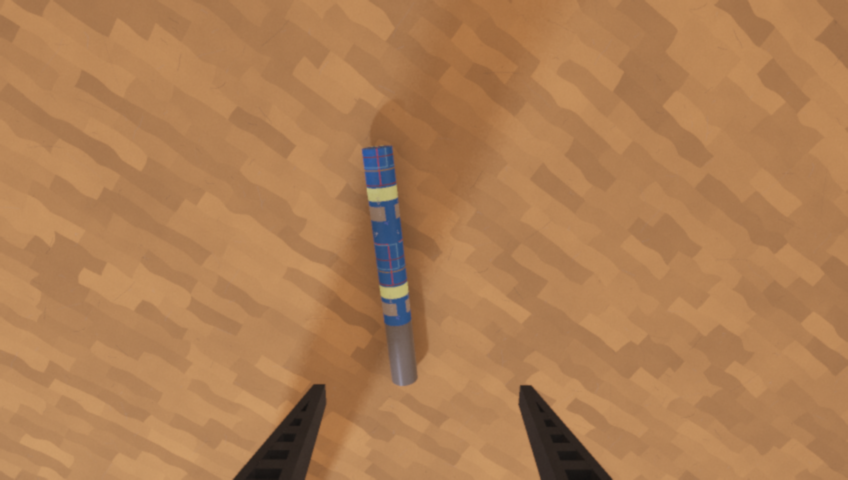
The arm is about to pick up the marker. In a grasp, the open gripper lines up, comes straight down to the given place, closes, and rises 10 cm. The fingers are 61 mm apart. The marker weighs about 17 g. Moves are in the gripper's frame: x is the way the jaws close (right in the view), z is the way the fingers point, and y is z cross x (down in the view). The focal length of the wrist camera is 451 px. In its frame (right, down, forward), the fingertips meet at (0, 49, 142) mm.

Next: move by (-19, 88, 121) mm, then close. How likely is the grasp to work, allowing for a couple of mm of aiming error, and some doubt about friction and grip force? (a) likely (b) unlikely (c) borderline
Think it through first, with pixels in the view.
Open fingertips: (340, 392) and (437, 392)
Their height above the table: 5 mm
Way in: clear.
Between the pads: nothing. They close 9 mm to the side of it.
Answer: b
